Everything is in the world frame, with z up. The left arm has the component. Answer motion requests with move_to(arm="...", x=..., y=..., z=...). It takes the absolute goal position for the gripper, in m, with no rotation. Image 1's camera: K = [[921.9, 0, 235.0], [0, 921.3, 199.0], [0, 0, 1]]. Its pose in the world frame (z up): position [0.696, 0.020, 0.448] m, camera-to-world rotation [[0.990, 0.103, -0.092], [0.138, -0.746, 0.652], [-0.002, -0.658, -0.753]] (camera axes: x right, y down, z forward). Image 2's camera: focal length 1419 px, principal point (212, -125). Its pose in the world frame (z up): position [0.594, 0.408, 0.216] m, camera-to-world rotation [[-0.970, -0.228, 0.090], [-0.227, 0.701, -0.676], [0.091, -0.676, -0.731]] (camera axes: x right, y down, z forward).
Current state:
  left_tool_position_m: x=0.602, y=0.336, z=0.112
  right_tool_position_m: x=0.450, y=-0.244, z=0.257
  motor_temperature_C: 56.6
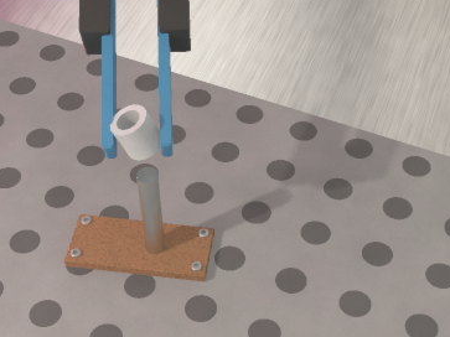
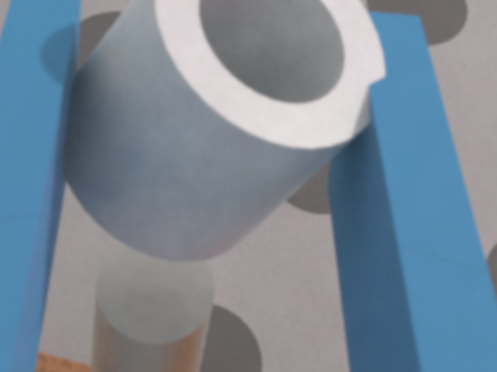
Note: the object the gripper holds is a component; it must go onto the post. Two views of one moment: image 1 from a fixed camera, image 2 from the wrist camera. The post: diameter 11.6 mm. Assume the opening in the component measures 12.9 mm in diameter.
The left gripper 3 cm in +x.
move_to(arm="left", x=0.632, y=0.336, z=0.112)
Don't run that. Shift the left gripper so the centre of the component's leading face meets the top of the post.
move_to(arm="left", x=0.601, y=0.337, z=0.089)
